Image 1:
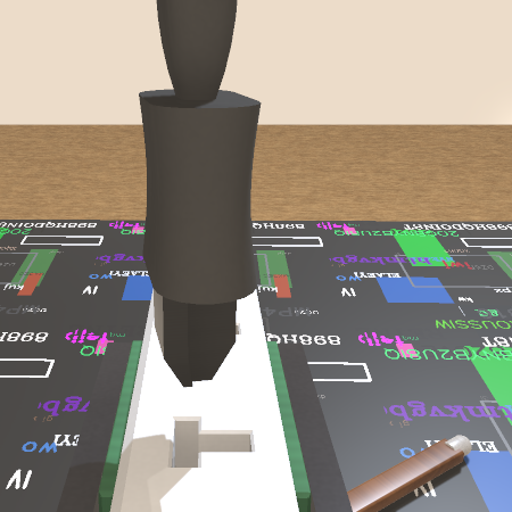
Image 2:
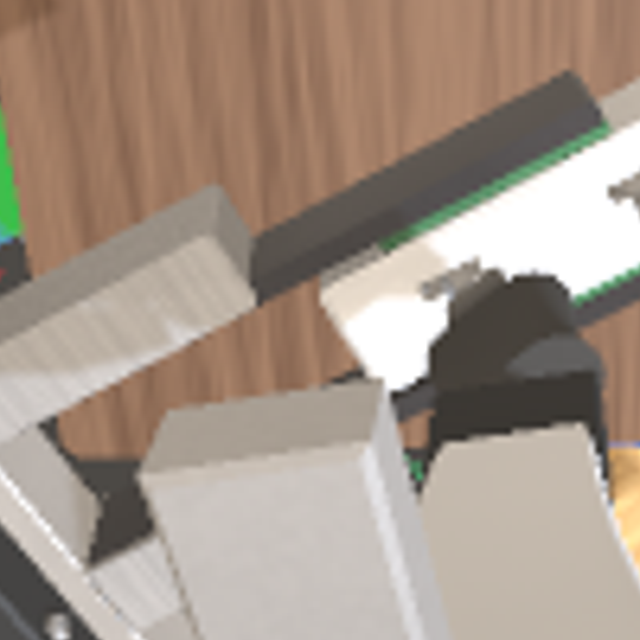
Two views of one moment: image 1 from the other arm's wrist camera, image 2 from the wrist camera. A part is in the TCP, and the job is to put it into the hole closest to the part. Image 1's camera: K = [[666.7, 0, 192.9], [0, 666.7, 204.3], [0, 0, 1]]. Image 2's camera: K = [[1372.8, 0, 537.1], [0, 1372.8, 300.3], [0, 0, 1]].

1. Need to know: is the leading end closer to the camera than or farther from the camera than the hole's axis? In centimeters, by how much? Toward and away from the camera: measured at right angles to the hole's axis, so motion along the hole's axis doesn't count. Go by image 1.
farther, 0.4 cm
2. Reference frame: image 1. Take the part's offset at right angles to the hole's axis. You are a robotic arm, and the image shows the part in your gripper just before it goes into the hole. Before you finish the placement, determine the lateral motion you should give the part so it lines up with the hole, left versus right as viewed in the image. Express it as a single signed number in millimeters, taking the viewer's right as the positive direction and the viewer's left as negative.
+2 mm
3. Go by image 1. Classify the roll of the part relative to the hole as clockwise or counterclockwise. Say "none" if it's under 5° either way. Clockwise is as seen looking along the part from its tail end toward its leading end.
counterclockwise
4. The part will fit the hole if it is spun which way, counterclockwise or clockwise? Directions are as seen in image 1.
clockwise
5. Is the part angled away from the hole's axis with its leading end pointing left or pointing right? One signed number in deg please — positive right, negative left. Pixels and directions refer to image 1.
0
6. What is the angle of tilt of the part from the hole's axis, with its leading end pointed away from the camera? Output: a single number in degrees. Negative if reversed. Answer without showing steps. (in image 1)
-1
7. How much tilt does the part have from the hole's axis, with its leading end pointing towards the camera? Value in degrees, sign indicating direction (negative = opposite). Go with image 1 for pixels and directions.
1
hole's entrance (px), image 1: x=212, y=440
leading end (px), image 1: x=196, y=378
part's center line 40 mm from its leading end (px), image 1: x=195, y=81
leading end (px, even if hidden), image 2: x=485, y=291
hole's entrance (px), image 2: x=462, y=298
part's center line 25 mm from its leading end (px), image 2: x=508, y=362
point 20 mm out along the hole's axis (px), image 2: x=476, y=353
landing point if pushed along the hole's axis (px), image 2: x=480, y=274
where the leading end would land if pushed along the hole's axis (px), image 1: x=196, y=421
